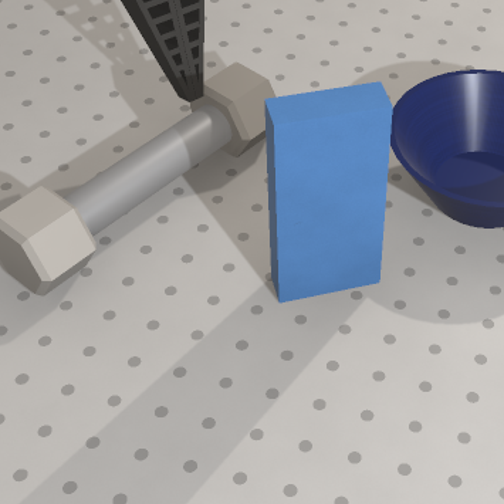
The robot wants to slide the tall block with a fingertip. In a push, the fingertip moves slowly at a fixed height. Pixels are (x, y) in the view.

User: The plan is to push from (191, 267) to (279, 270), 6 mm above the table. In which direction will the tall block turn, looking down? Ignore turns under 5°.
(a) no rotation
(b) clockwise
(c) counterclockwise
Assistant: a
